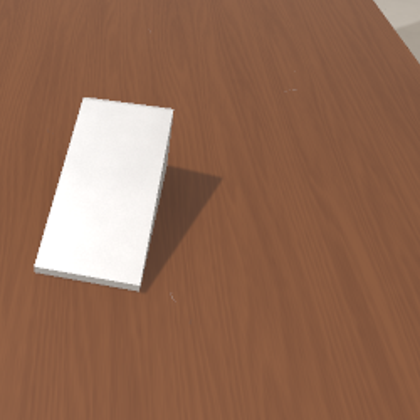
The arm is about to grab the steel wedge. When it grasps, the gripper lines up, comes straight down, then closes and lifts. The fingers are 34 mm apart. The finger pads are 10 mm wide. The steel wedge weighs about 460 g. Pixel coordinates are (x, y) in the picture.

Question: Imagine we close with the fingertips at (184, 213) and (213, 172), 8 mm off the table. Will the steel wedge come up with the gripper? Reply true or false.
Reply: false
